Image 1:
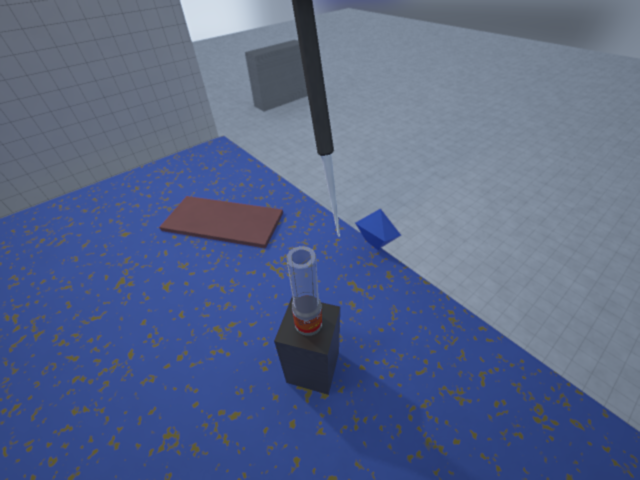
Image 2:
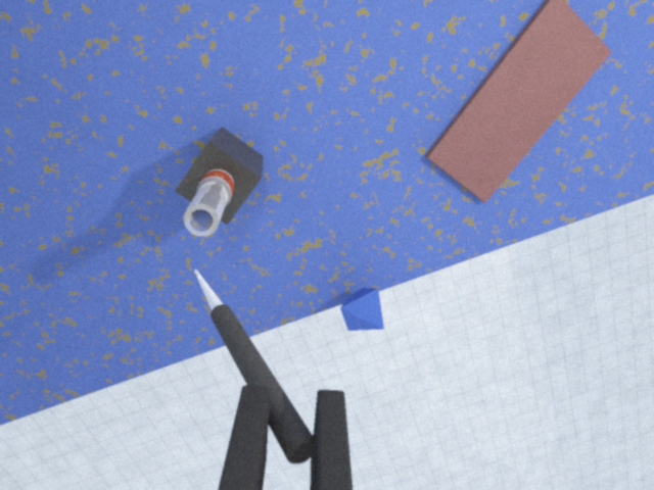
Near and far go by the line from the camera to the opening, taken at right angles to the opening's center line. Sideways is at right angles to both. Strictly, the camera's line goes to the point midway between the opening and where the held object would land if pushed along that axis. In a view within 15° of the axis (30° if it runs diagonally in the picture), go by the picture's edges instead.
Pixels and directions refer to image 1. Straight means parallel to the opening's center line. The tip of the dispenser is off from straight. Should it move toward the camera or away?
away
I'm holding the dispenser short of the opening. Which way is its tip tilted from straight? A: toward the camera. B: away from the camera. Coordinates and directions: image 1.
A
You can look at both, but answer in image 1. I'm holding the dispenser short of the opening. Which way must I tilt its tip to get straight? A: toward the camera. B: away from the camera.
B
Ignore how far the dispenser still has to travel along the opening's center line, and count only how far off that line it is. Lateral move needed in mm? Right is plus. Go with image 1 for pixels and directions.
-21 mm
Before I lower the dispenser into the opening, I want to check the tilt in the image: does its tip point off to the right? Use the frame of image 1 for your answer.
Yes
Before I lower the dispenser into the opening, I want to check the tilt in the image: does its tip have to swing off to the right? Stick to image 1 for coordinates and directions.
No
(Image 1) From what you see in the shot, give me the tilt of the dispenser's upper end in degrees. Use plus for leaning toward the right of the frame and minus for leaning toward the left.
-7°
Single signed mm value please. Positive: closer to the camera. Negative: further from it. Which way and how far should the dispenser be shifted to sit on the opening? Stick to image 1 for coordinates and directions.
4
